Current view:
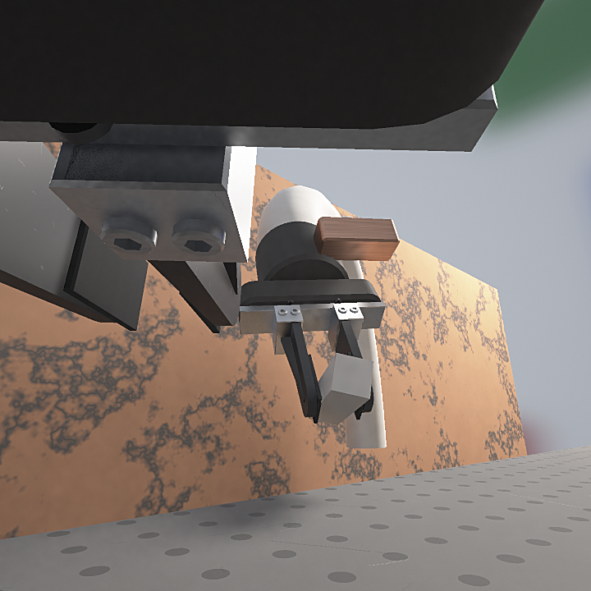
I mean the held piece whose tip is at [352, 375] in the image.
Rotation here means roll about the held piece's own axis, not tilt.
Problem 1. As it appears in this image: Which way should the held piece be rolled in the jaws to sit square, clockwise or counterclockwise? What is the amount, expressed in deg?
17 degrees counterclockwise
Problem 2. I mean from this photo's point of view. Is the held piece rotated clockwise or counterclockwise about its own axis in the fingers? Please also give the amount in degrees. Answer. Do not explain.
17 degrees clockwise
